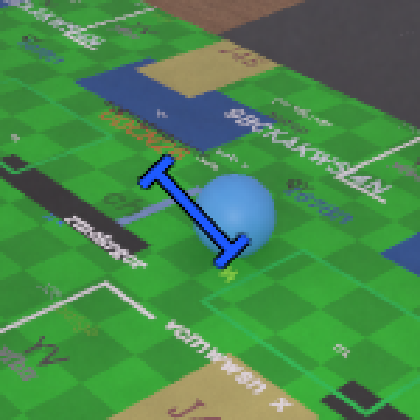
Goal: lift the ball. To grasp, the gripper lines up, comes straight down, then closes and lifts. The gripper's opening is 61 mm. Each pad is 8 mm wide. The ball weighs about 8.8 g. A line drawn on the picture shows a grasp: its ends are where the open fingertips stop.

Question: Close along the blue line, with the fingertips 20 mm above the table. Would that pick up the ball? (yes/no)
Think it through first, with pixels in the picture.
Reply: Open fingertips: (156, 171) and (231, 251)
Way in: clear.
The fingers overlap it by 5 mm from their tips.
They only catch its edge, so the first finger pushes it aside.
Answer: no
